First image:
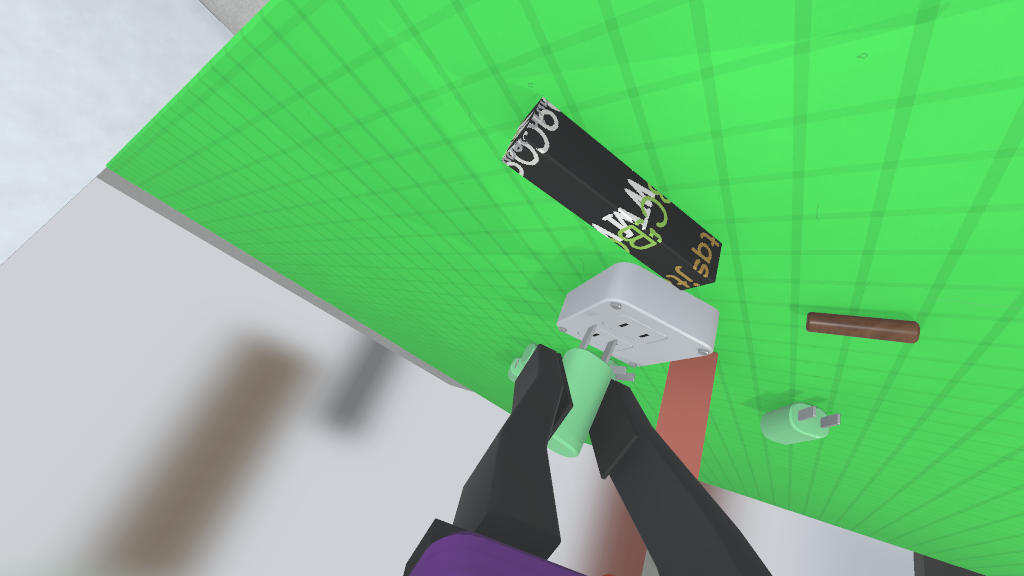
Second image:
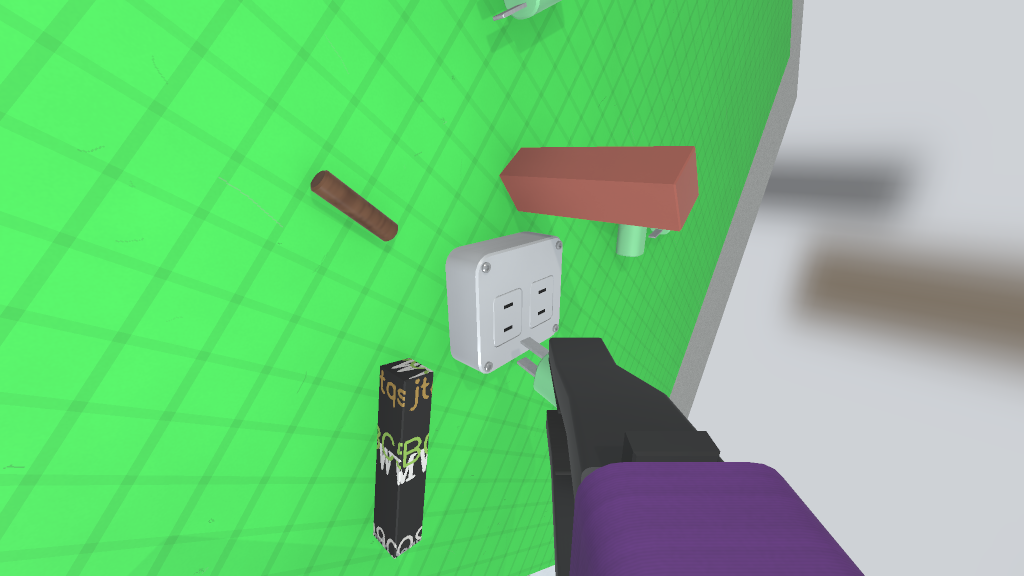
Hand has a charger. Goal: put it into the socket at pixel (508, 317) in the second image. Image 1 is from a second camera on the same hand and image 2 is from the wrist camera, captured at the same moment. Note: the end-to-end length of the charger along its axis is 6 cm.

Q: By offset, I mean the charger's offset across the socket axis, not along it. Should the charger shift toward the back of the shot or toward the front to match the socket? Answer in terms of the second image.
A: Toward the front

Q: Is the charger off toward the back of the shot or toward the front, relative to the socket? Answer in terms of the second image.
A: Toward the back

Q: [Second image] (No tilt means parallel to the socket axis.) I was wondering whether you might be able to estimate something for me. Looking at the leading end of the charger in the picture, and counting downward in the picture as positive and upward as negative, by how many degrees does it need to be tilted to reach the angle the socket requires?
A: +12.2°

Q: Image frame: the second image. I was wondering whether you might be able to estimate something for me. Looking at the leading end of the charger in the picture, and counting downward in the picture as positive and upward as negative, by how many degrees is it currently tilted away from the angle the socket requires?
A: -12.2°

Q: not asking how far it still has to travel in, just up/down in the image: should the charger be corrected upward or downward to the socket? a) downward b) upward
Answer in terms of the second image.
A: b
